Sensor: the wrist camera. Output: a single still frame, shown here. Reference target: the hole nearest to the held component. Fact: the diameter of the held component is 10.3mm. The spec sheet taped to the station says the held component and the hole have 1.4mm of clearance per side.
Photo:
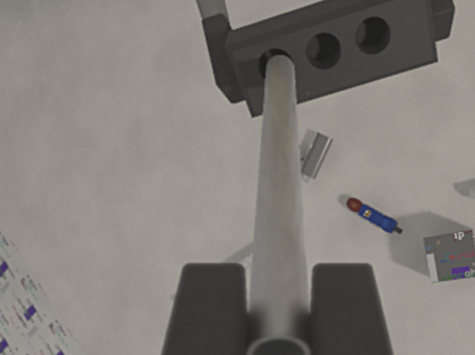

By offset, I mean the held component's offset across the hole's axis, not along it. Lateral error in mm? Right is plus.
1.7 mm

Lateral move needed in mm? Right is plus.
-1.7 mm

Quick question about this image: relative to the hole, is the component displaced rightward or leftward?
It's displaced rightward.
